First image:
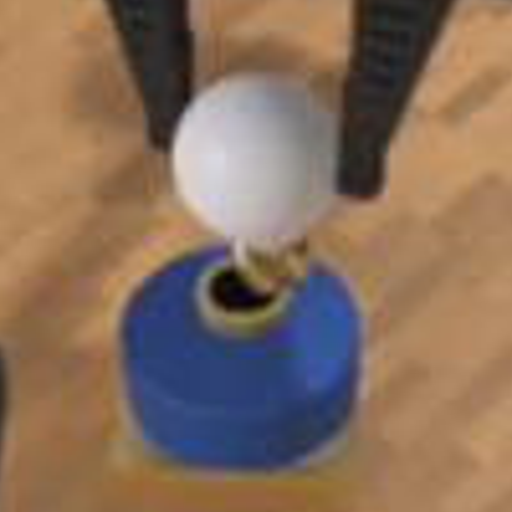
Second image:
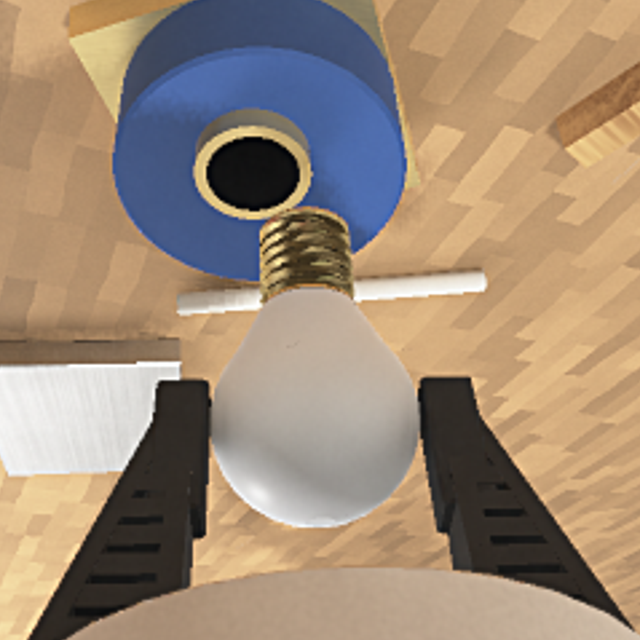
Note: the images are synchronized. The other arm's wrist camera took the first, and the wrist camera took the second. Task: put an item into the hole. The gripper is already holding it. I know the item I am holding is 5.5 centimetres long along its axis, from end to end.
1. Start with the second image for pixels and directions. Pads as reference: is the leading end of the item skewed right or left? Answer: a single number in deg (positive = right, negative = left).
-1
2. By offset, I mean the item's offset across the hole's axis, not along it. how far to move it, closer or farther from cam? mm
closer, 2 mm
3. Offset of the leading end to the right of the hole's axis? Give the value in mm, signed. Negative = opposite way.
9
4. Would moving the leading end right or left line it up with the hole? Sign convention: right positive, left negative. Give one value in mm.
-9
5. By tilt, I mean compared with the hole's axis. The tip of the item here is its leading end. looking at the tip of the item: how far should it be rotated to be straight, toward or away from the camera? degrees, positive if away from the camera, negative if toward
+12°
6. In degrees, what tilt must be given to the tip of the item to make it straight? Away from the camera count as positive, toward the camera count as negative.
+12°
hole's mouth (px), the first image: (243, 288)
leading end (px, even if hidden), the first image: (274, 263)
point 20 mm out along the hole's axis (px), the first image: (240, 226)
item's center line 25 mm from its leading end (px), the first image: (264, 196)
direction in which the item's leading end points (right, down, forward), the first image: [0.07, 0.51, 0.86]
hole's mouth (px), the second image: (253, 175)
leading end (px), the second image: (304, 232)
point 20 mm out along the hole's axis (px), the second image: (253, 249)
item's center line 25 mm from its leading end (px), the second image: (311, 353)
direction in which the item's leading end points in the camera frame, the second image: [-0.05, -0.91, 0.42]
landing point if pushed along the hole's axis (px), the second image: (301, 183)
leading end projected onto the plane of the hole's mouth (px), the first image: (275, 304)
